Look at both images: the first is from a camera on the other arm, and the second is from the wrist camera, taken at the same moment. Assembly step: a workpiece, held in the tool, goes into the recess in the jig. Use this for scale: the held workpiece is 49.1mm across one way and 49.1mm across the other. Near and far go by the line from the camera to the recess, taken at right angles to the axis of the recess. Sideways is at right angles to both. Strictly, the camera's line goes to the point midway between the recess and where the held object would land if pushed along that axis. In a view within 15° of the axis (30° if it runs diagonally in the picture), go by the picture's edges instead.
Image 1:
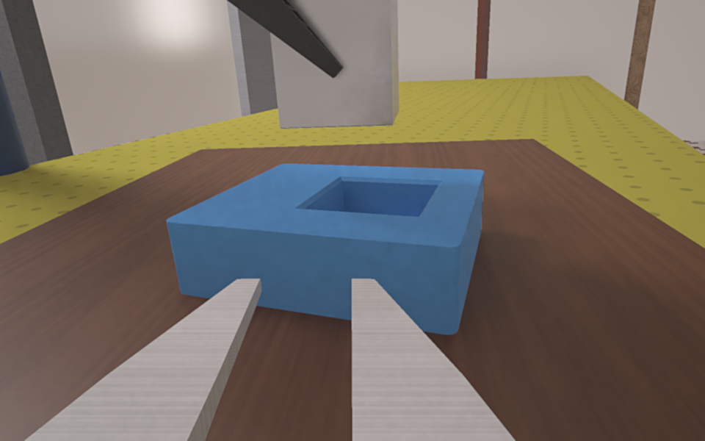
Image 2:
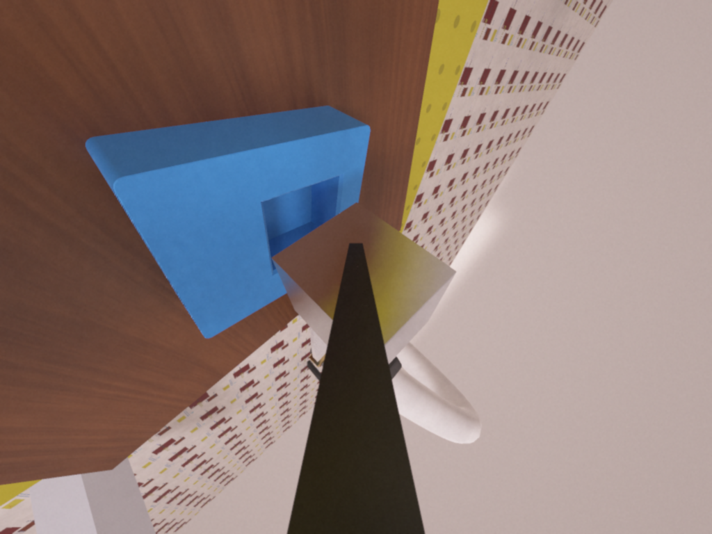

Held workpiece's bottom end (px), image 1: x=344, y=119
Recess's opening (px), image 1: x=374, y=193
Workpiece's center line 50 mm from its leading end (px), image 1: x=338, y=3
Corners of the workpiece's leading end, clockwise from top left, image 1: x=280, y=128, x=307, y=114, x=399, y=111, x=392, y=125
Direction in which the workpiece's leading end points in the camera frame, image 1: [0.05, 0.94, 0.34]
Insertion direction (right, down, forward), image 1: [0.05, 0.94, 0.34]
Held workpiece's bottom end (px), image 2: x=322, y=259
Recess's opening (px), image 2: x=307, y=226
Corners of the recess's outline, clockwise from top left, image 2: x=264, y=203, x=341, y=177, x=334, y=240, x=274, y=272
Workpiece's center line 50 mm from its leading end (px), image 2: x=394, y=323
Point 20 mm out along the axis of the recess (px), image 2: x=327, y=243
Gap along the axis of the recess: 34.1 mm
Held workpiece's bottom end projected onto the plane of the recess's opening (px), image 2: x=285, y=226
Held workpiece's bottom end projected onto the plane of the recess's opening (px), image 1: x=348, y=187
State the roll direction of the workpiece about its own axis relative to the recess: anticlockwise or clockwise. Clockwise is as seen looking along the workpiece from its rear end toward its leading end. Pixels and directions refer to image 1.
Anticlockwise
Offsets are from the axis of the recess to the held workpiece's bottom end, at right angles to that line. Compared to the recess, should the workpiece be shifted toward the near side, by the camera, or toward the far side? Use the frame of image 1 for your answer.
Toward the near side, 11.7 mm.
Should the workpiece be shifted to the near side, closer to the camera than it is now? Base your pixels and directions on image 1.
Yes
